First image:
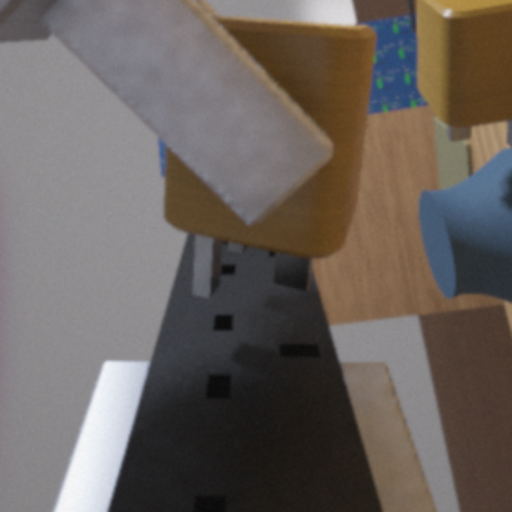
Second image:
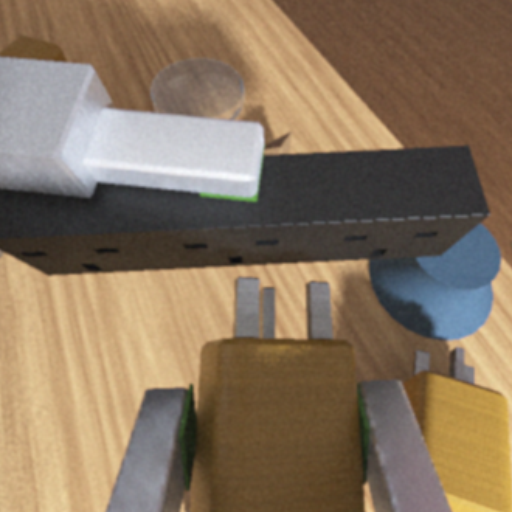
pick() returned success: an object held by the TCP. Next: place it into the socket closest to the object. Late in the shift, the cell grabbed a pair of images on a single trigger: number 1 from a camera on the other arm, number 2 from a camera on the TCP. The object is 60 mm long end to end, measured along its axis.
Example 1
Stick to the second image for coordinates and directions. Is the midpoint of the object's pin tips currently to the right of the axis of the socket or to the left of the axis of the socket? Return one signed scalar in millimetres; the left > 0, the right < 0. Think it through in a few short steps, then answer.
Tip at (272, 285), socket at (234, 253)
Gap along the axis ≈ 10.9 mm
Pushed straight in, it lands at (271, 251)
Its miss has a component of 36.9 px to the right
Scale that way ≈ 3.07 px/mm
Offset = 36.9 / 3.07 = 12.0 mm
So: -12.0
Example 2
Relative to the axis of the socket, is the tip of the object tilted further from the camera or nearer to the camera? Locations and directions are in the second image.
nearer
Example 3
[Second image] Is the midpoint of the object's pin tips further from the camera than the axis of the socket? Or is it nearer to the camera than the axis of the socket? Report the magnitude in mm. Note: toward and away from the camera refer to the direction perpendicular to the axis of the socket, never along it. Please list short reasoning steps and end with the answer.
The second image: tip at (272, 285), socket at (234, 253)
The first image: tip at (261, 277), socket at (265, 350)
Let g be the gap along the axis, d the offset away from the second image's camera, and s the offset to the right in the second image
s ≈ 12.0 mm
In the second image it looks 10.0 mm out along the axis: 0.96 g + 0.29 d - 0.01 s = 10.0
In the first image it looks -1.0 mm across the axis (right is positive): 1.0 d - 0.01 s = -1.0
Solving: g = 10.8 mm, d = -0.9 mm
So: 0.9 mm nearer
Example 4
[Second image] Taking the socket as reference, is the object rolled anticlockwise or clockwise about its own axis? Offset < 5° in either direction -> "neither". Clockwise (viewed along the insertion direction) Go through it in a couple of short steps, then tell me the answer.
Across its tip, its midline runs from (228, 282) to (314, 287)
Matched to the socket, that would run from (227, 285) to (317, 285)
So it's rolled about 19° clockwise
So: clockwise
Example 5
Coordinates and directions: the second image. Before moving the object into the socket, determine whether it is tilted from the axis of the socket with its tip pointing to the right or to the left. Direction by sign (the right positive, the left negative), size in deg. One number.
+3
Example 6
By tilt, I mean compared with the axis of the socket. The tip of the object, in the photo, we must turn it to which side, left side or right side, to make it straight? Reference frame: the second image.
left
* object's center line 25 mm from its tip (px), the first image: (268, 177)
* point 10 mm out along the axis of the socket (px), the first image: (265, 308)
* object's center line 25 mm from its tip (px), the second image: (272, 373)
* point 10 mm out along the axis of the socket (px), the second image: (234, 284)
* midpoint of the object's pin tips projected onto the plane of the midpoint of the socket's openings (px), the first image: (261, 319)
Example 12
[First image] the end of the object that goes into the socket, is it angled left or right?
left
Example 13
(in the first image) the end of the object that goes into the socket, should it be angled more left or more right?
right
